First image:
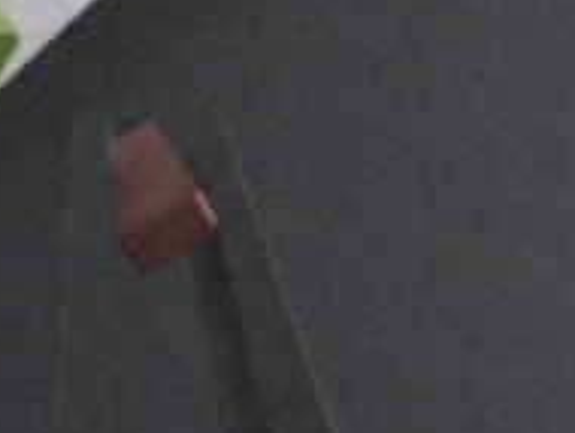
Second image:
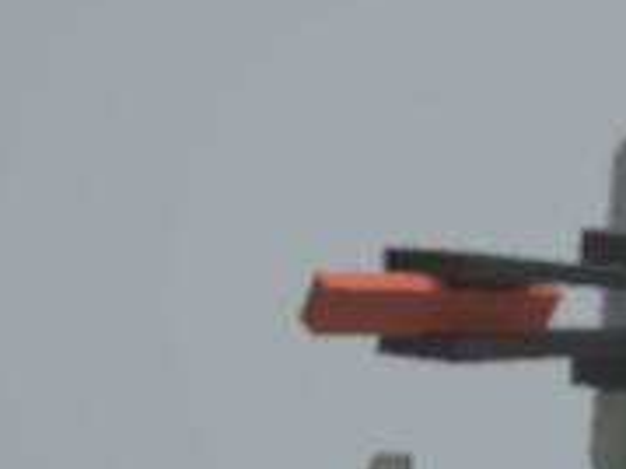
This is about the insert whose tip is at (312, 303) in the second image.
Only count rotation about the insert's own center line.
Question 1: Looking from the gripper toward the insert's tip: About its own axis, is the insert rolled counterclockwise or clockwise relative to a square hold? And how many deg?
30° counterclockwise

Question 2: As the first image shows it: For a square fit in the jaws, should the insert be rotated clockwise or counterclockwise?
clockwise

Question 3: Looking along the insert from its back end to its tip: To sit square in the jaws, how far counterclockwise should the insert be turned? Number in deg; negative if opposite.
-30
